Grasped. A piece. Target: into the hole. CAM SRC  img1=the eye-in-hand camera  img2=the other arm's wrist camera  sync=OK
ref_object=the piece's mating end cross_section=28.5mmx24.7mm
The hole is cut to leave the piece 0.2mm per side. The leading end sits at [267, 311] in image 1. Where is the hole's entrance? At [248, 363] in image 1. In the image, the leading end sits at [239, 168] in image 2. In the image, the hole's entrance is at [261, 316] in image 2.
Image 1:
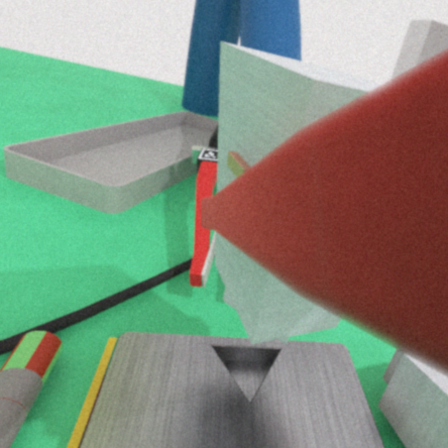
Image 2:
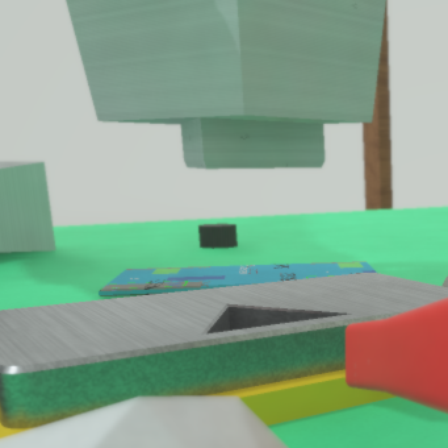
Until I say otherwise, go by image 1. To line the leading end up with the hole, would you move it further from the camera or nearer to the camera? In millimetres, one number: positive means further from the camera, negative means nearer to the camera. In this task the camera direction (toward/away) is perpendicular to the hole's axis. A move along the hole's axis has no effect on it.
1.2

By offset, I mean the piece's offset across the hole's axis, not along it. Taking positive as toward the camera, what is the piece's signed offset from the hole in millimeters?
+1.2 mm

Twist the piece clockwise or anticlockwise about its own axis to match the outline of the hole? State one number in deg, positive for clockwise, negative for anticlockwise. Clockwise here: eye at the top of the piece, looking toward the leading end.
17

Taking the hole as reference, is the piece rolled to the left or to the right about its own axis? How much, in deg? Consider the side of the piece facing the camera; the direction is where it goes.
17° right

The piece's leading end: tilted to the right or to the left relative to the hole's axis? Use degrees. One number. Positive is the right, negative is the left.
0
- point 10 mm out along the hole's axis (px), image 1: [253, 344]
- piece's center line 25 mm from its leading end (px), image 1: [282, 254]
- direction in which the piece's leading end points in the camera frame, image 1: [-0.24, 0.88, 0.41]
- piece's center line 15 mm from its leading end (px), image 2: [233, 83]
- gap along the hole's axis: 28.2 mm
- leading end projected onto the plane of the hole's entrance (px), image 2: [250, 316]
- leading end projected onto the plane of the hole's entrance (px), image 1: [252, 366]
